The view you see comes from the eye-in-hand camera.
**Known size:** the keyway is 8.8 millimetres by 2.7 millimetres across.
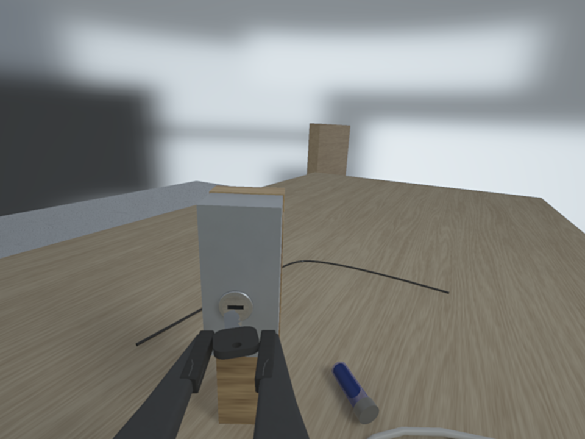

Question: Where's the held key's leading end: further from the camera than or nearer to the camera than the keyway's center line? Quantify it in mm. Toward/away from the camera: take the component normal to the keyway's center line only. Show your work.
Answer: Leading end at [232, 312], keyway at [235, 307]
Gap along the axis ≈ 9.3 mm
Pushed straight in, it lands at [235, 302]
Its miss has a component of 4.7 px nearer to the camera
Scale that way ≈ 1.61 px/mm
Offset = 4.7 / 1.61 = 2.9 mm
Final answer: nearer, 2.9 mm

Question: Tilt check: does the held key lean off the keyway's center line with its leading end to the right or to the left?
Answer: left

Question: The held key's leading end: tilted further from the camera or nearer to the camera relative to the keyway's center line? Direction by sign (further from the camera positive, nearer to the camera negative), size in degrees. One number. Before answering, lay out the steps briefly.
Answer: Leading end at [232, 312]
30 mm back along its center line: [236, 342]
If it were straight, that would be at [219, 354]
The difference has a component of 13.2 px nearer to the camera
At about 1.99 px/mm, that's 13.2 / 1.99 = 6.6 mm
Its back end leans asin(6.6 / 30) = 13° that way, so its leading end points further from the camera
Final answer: +13
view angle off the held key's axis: 24 deg
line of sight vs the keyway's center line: 34 deg
